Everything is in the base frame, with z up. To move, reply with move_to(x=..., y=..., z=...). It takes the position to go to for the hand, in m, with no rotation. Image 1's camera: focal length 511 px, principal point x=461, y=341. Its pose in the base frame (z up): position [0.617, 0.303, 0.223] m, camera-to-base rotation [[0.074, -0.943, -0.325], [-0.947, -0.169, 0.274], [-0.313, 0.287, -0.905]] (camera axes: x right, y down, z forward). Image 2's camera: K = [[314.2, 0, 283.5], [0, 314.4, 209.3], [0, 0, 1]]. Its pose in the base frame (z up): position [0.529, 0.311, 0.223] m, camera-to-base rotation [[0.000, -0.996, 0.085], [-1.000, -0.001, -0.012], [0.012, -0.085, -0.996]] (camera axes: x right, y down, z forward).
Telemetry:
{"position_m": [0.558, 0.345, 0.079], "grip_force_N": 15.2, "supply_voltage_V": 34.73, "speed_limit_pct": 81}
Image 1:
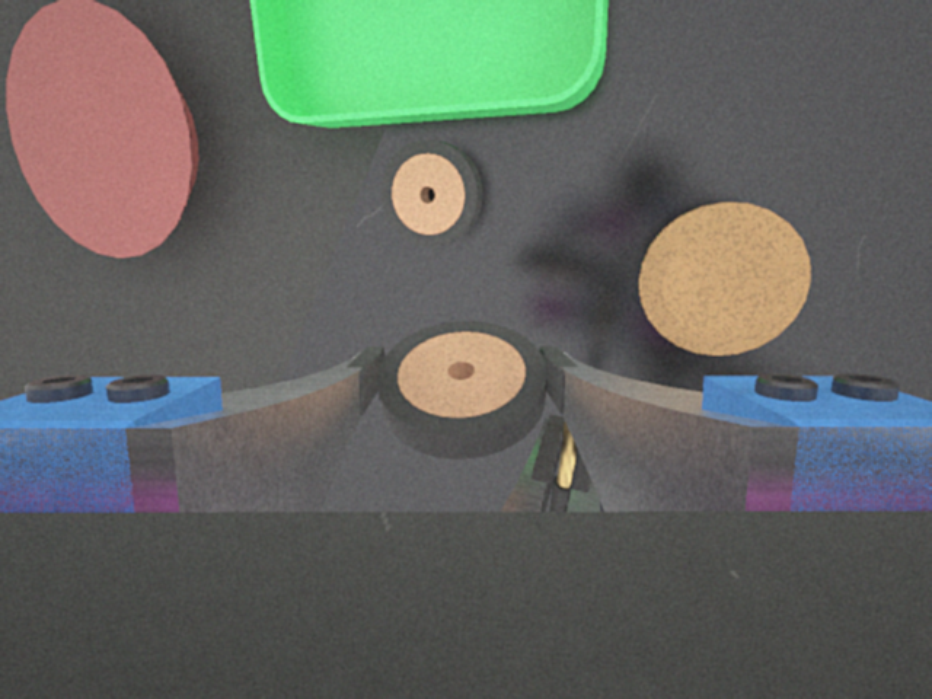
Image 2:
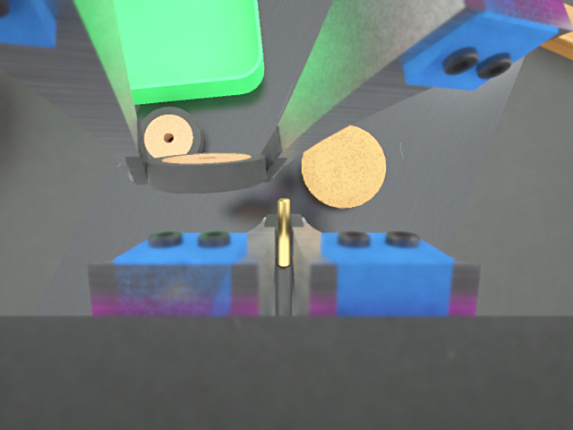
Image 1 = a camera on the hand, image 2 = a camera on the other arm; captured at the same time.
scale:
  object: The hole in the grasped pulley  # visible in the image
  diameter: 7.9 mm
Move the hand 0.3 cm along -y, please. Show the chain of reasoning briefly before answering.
Now at [0.558, 0.345, 0.079]
Move by [0.000, -0.003, 0.000]
x: 0.558 + 0.000 = 0.558
y: 0.345 - 0.003 = 0.342
z: 0.079 + 0.000 = 0.079
=> move_to(x=0.558, y=0.342, z=0.079)
